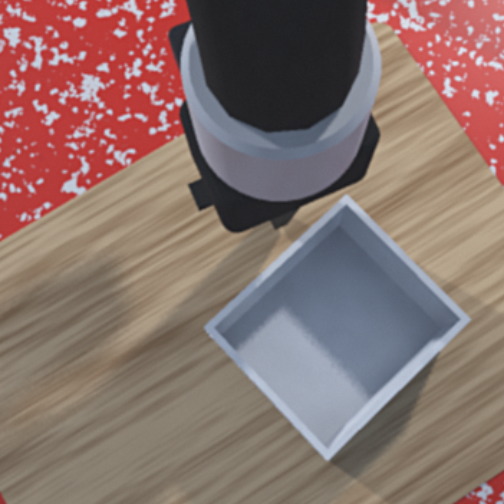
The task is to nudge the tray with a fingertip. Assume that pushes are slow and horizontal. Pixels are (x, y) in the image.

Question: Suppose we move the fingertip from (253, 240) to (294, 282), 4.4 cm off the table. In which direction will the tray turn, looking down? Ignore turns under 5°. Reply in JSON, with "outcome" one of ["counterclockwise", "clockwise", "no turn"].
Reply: {"outcome": "no turn"}
